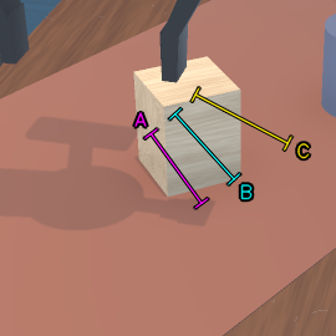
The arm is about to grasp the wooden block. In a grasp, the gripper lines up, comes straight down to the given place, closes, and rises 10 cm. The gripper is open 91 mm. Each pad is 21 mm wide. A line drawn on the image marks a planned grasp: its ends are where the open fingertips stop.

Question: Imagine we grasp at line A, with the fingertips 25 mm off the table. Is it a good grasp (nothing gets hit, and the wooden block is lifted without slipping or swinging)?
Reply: No.
